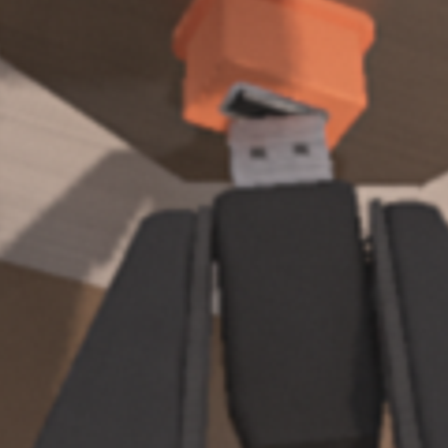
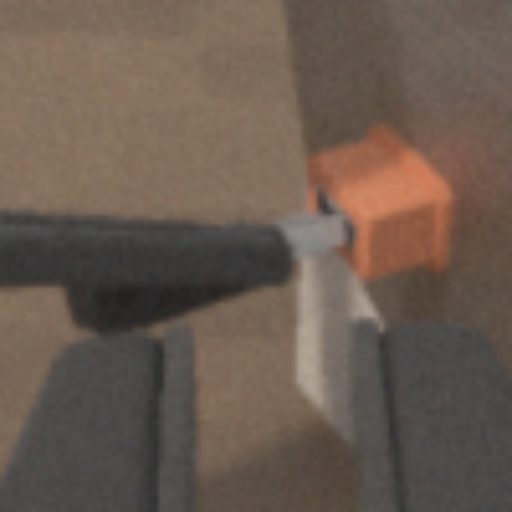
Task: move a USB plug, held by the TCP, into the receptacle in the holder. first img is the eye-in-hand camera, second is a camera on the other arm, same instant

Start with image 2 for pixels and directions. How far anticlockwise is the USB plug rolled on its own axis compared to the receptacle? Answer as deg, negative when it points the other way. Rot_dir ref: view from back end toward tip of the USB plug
28

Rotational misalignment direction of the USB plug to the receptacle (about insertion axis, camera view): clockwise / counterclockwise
counterclockwise

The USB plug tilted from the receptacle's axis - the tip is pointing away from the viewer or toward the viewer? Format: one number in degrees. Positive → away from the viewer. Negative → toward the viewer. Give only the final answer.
3

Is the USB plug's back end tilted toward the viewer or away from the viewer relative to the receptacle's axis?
Toward

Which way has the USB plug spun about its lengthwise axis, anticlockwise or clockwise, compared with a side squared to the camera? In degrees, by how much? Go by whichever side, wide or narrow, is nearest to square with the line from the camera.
Can't tell exactly from this view: somewhere between 41 deg clockwise and 7 deg clockwise. A closer look or another angle would help.
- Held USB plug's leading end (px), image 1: (276, 127)
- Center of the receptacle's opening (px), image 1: (274, 112)
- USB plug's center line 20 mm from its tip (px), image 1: (290, 258)
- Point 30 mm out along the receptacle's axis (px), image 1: (281, 311)
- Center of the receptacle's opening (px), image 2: (335, 218)
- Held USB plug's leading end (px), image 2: (327, 226)
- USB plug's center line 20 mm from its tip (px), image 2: (223, 262)
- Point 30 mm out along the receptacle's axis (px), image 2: (173, 266)
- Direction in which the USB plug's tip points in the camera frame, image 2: [0.83, -0.27, 0.49]
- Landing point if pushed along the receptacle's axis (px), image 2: (337, 223)
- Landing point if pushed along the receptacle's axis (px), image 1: (275, 116)

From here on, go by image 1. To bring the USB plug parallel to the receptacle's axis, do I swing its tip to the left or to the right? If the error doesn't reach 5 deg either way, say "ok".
ok

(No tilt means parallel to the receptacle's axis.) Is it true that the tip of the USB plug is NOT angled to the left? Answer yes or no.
no
